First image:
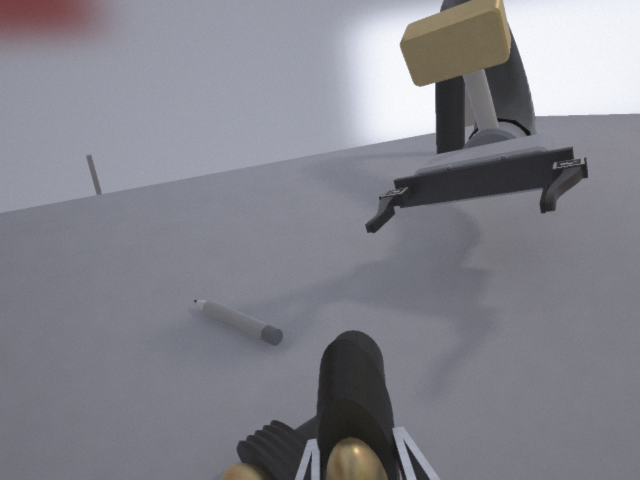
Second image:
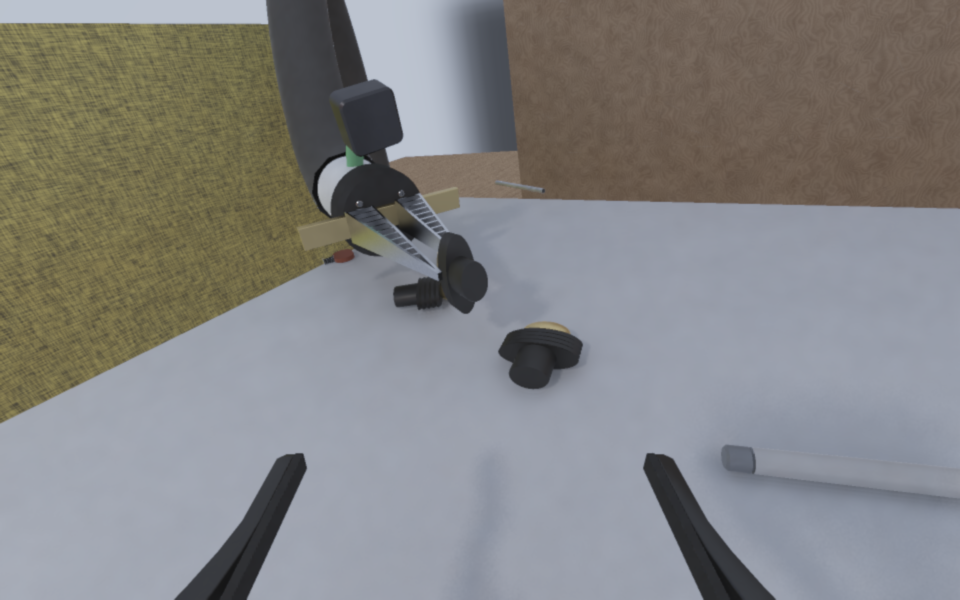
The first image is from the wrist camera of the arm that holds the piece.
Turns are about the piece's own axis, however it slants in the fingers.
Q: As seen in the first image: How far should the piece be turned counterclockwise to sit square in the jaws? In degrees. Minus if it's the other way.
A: -5
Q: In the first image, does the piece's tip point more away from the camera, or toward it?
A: Away
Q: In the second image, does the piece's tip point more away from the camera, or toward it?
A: Toward
